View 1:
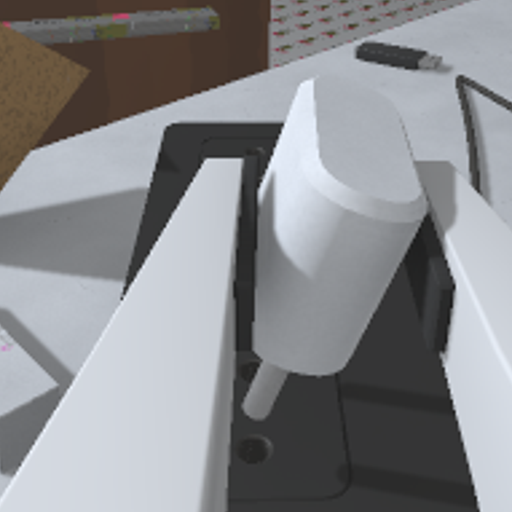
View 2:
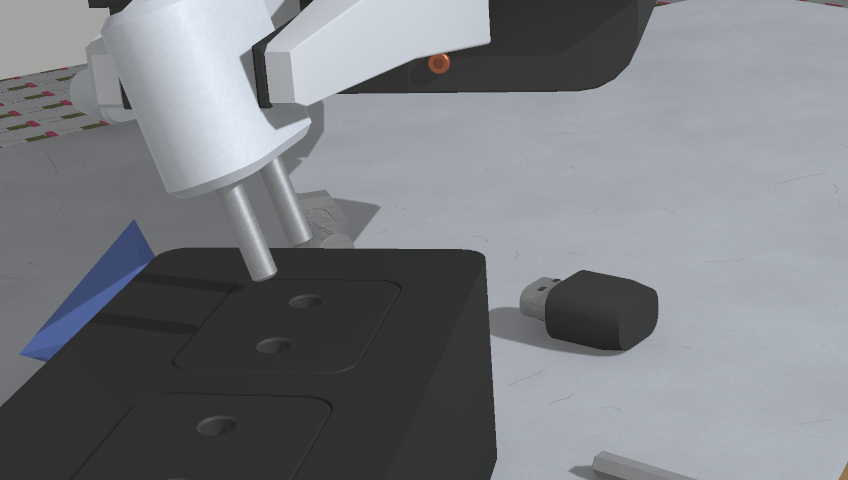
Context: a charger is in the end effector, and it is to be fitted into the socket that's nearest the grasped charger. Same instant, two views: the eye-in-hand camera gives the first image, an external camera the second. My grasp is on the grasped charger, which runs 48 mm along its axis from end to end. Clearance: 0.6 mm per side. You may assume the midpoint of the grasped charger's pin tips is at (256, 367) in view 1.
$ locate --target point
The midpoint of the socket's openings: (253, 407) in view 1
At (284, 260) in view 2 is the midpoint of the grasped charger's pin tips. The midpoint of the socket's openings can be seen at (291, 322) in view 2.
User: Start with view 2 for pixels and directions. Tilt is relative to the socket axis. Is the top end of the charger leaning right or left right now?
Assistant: Left
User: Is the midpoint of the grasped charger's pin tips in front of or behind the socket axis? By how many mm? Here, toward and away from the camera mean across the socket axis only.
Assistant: behind, 1.7 mm
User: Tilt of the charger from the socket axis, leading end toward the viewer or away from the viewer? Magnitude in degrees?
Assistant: toward, 10 deg
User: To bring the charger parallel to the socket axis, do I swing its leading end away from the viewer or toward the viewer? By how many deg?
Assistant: away, 10 deg
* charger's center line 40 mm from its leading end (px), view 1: (341, 177)
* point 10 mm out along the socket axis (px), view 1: (253, 364)
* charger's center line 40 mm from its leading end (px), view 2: (194, 38)
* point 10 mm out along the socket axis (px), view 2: (285, 268)
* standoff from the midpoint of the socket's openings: 10.8 mm
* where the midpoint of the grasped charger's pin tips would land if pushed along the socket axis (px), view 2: (291, 318)
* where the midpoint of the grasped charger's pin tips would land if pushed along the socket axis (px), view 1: (256, 413)
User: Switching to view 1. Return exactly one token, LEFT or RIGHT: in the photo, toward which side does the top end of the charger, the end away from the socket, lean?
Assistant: RIGHT
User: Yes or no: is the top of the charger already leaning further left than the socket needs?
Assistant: no
